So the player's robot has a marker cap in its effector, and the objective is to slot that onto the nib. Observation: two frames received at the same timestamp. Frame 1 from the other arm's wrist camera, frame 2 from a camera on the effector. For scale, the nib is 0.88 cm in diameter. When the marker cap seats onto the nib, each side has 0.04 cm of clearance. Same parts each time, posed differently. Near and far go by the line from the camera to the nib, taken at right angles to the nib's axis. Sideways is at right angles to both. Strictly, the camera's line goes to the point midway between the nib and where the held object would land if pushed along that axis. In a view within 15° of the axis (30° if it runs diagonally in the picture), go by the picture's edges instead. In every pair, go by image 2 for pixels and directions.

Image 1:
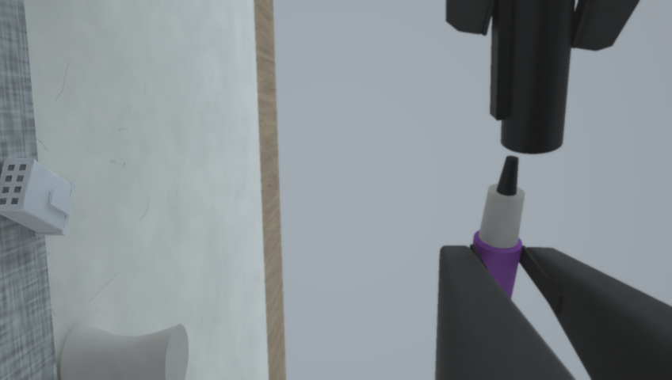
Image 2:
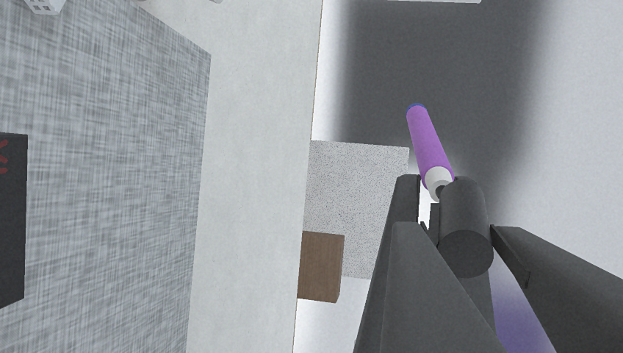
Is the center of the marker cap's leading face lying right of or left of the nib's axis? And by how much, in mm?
Right, 4.6 mm

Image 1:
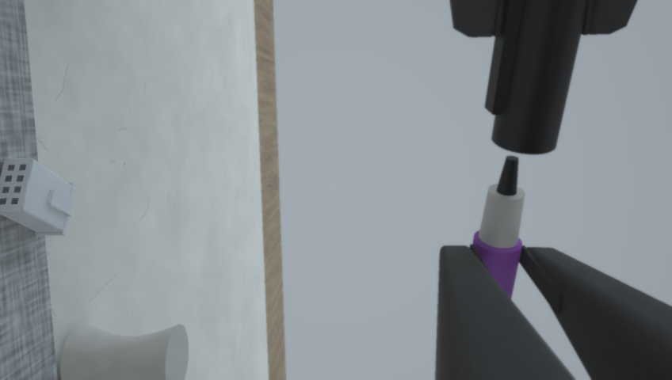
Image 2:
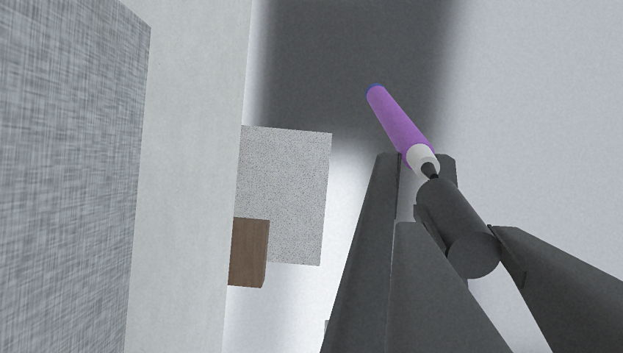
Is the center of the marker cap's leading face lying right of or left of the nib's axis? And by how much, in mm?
Left, 0.1 mm

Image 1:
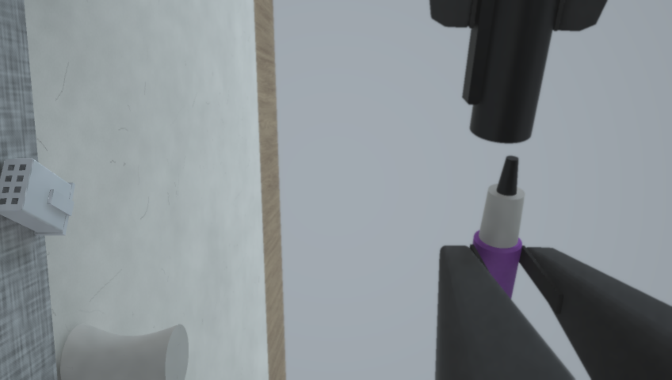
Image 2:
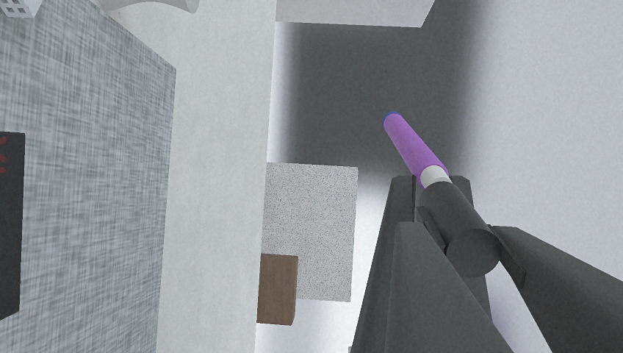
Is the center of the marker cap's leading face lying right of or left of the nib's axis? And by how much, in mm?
Left, 3.4 mm

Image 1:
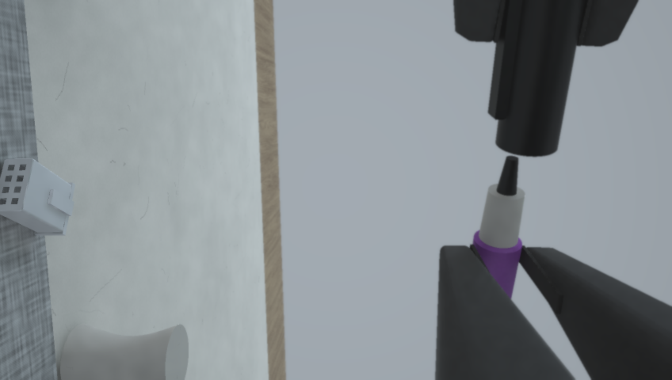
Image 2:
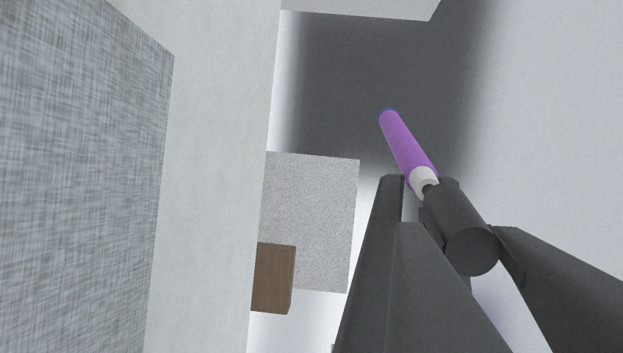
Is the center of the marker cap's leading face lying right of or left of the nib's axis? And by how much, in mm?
Right, 2.1 mm

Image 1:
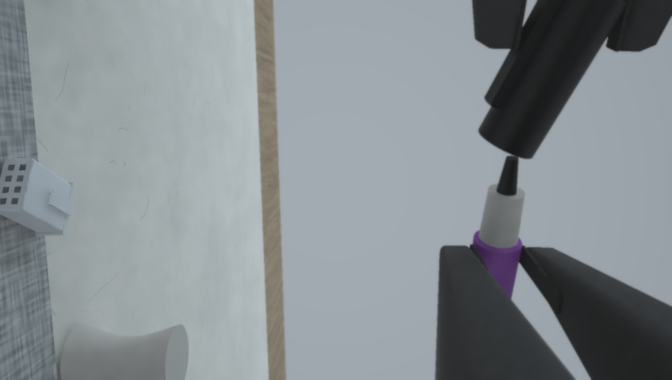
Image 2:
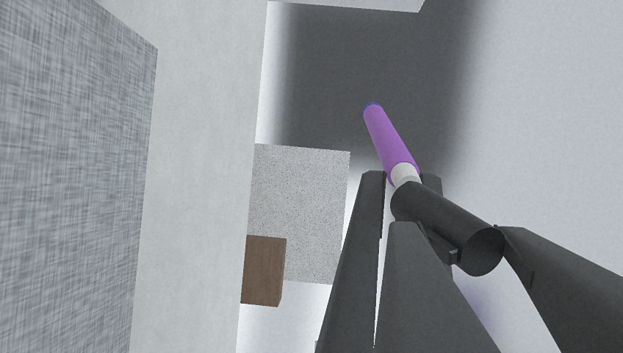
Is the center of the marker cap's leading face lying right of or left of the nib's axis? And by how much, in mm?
Left, 2.1 mm

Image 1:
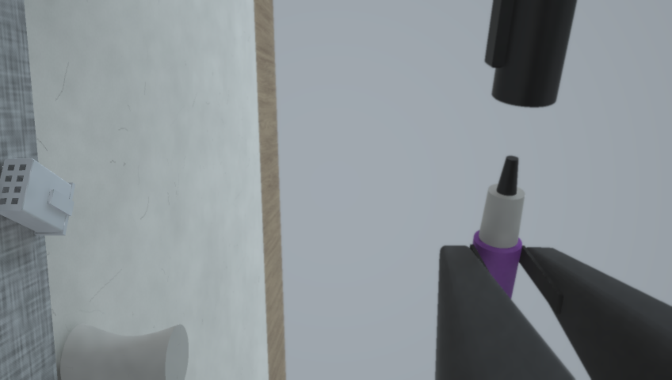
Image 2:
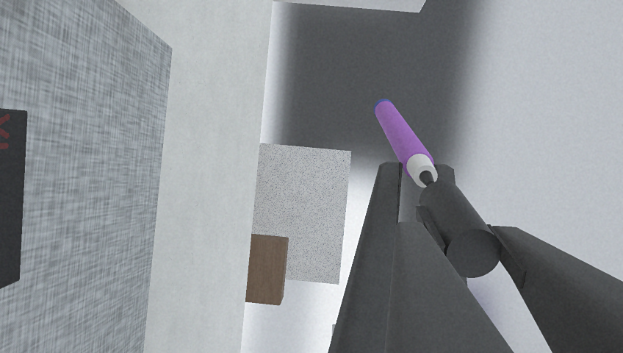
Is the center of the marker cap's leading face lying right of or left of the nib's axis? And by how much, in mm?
0.0 mm
